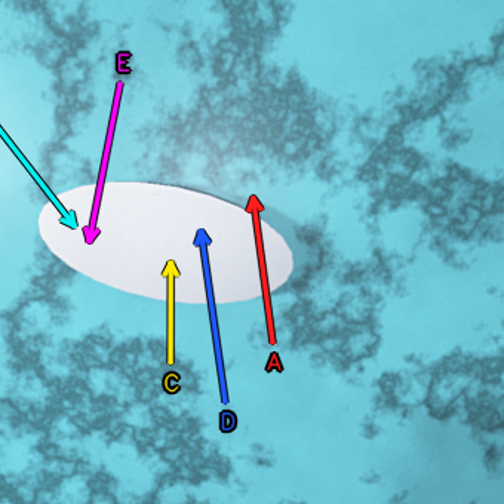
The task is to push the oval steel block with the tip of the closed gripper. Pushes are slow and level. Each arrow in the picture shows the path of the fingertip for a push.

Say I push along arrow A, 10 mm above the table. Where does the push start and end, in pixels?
From [272, 342] to [253, 197]

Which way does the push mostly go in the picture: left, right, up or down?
up

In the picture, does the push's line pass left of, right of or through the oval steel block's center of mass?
Right of it

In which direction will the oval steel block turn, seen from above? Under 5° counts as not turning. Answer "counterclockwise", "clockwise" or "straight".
counterclockwise
